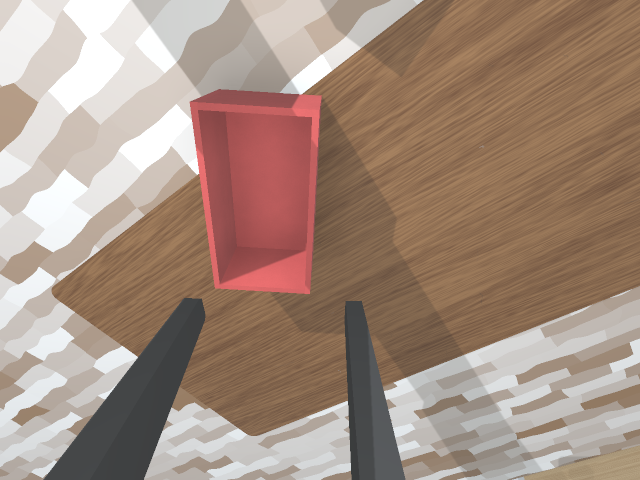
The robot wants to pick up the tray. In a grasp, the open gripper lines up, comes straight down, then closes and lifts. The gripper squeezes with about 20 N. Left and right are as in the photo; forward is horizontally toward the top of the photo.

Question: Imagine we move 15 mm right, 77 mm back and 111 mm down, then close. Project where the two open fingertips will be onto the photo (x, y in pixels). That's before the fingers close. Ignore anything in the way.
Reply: (282, 284) and (353, 285)

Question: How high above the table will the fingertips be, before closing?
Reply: 36 mm

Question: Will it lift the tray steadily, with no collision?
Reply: No

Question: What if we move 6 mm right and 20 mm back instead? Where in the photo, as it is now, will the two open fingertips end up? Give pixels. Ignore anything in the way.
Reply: (226, 341) and (357, 343)

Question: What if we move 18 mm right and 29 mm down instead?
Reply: (259, 267) and (379, 268)

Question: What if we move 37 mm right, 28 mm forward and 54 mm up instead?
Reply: (264, 379) and (525, 385)

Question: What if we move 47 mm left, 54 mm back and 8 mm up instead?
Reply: (121, 402) and (242, 405)

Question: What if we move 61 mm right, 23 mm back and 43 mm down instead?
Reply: (345, 286) and (451, 288)

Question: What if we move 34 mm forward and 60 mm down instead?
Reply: (229, 177) and (342, 178)

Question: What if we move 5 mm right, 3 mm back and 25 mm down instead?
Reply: (232, 276) and (353, 278)

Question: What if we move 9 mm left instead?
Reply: (182, 306) and (323, 308)
